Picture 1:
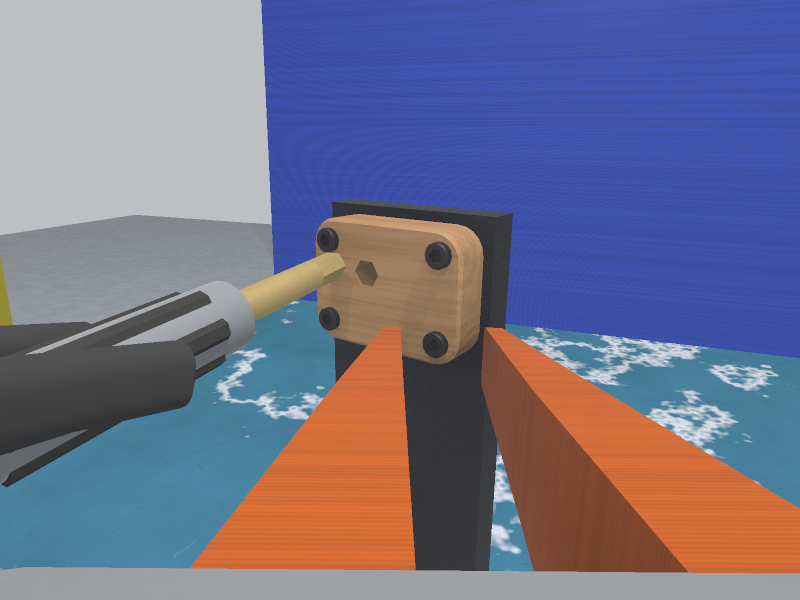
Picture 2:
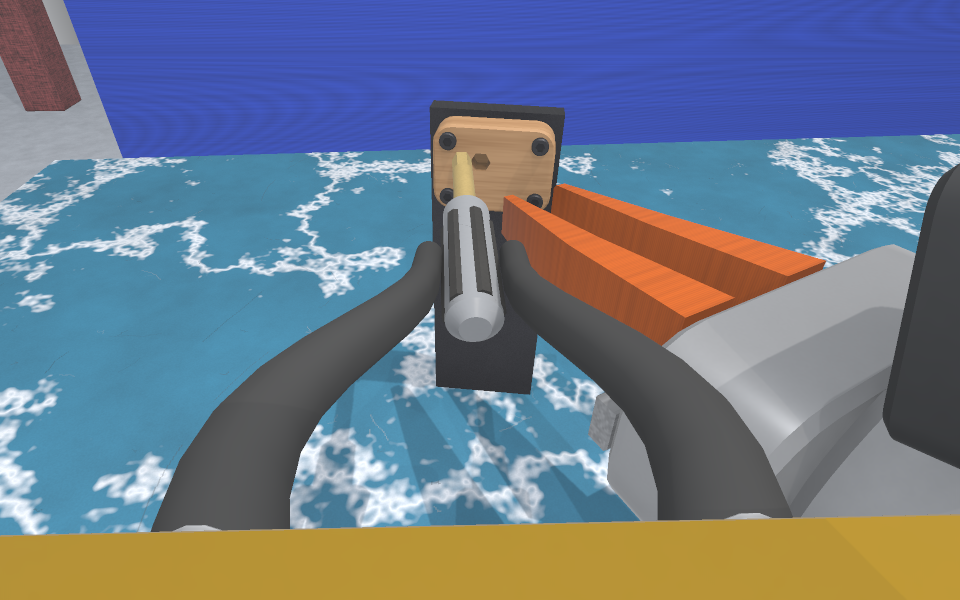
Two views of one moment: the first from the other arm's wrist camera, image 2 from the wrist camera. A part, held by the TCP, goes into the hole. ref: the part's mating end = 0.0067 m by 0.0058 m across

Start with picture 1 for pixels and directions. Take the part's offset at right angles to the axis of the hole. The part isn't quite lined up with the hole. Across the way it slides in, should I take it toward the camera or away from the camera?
toward
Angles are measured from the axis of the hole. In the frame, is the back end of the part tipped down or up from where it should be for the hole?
down
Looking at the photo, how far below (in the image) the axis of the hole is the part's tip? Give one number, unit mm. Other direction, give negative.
-4.2
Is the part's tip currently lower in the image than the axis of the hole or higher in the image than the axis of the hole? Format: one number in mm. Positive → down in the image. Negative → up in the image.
-4.2
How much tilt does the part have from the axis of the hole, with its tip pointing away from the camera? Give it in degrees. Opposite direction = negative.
7
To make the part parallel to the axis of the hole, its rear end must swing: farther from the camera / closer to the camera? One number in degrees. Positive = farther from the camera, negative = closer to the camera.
7
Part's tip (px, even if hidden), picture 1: (334, 264)
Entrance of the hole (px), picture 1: (366, 273)
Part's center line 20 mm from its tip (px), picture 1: (284, 288)
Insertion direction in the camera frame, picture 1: [0.57, -0.22, 0.79]
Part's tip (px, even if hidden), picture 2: (461, 159)
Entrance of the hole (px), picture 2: (480, 162)
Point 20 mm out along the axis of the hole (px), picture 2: (475, 184)
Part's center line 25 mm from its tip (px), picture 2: (464, 194)
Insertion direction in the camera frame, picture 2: [0.09, -0.58, 0.81]
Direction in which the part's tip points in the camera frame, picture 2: [-0.06, -0.64, 0.77]
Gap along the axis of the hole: 4.2 mm
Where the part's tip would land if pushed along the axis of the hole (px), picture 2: (463, 155)
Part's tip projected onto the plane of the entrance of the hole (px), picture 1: (346, 261)
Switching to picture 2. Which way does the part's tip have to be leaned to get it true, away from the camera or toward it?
Away
